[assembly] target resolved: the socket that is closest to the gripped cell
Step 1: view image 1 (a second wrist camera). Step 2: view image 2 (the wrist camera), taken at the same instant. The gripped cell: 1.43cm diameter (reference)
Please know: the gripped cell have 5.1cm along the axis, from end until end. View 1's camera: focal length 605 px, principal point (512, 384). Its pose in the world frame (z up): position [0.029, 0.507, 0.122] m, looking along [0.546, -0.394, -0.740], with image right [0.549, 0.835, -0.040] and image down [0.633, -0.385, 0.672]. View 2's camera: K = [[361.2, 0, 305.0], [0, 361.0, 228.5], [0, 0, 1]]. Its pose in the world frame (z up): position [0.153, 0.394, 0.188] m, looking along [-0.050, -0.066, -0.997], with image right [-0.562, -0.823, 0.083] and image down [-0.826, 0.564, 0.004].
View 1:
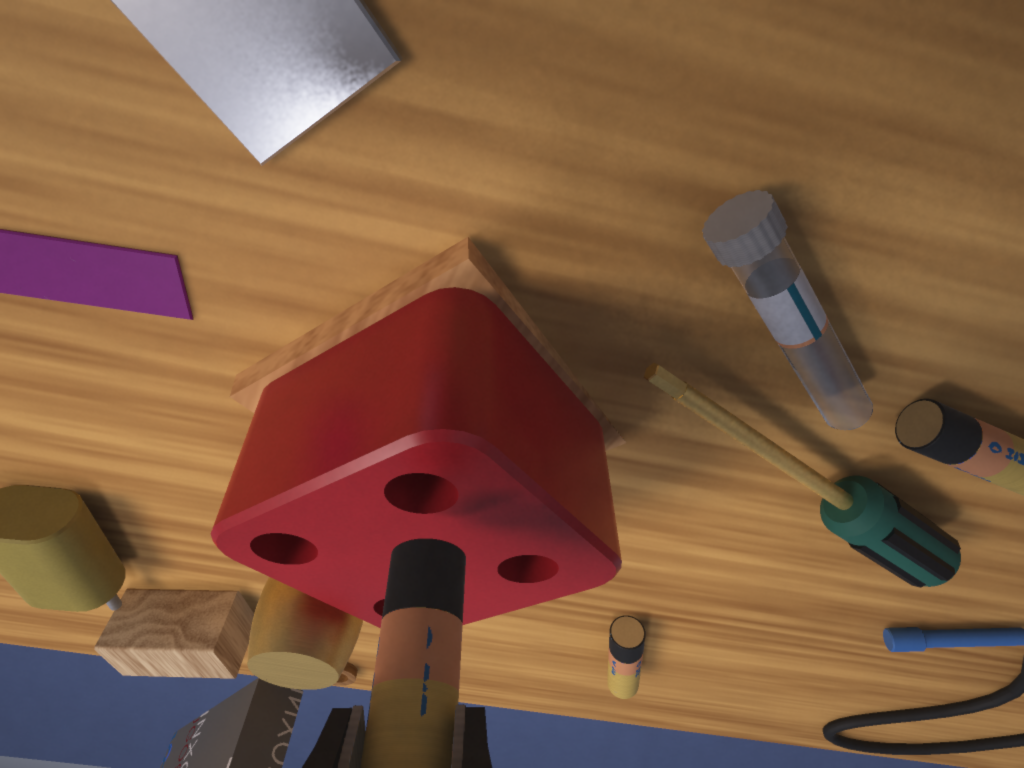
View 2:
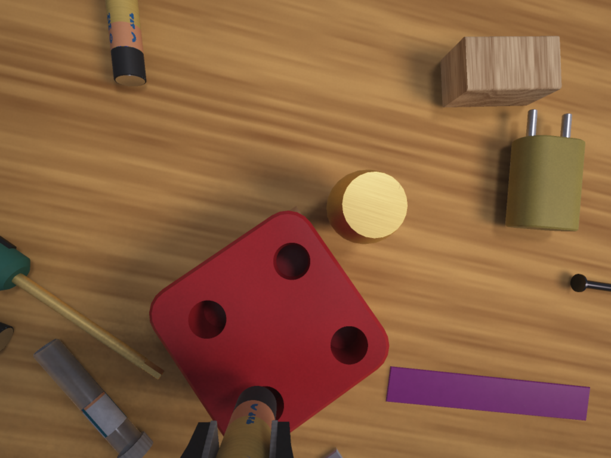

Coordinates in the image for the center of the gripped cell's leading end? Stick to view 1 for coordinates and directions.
(428, 555)
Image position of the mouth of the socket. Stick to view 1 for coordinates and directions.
(421, 494)
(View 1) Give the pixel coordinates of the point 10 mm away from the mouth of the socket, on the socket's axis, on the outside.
(416, 539)
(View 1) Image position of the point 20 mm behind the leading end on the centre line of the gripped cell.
(418, 664)
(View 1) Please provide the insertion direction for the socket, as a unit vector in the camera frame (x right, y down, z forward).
[-0.01, -0.73, 0.68]
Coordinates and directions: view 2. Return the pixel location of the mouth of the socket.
(264, 405)
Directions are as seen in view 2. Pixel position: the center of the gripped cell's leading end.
(256, 406)
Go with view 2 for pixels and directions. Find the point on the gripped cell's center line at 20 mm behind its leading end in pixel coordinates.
(250, 433)
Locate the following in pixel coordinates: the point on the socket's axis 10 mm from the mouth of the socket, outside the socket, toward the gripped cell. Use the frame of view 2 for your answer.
(262, 417)
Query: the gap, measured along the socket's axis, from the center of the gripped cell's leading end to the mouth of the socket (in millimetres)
11
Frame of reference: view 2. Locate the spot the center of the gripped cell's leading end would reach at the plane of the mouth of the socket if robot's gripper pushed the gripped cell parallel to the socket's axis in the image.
(259, 394)
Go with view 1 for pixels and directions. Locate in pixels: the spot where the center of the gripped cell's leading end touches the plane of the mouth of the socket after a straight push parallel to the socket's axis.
(433, 505)
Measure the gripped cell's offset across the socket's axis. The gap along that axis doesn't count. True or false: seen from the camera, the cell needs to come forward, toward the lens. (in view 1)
True
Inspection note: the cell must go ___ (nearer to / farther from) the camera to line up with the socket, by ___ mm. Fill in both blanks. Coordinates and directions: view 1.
Nearer to, 4 mm
